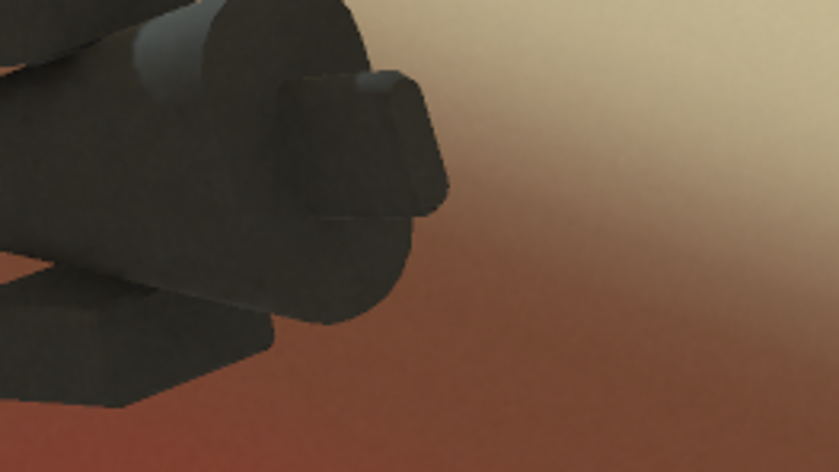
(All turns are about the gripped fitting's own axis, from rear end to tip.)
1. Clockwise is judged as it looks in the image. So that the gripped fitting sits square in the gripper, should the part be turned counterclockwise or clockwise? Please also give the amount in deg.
clockwise, 4°
